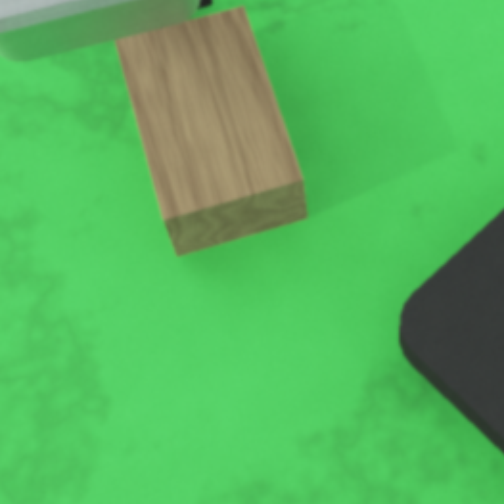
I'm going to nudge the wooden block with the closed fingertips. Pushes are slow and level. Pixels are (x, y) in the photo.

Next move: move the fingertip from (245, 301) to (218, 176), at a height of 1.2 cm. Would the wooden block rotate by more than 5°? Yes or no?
No
